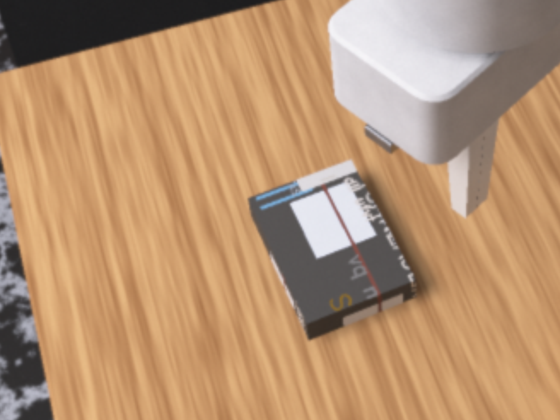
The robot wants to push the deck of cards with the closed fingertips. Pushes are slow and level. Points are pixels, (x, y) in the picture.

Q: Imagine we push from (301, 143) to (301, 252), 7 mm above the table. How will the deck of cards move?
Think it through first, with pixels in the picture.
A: In the picture, it goes mostly down.
The center of mass is at (330, 246).
The push's line passes left of the center of mass.
Pushing down, left of the center of mass, turns it counterclockwise.
Answer: It slides, and turns counterclockwise by about 25° (seen from above).
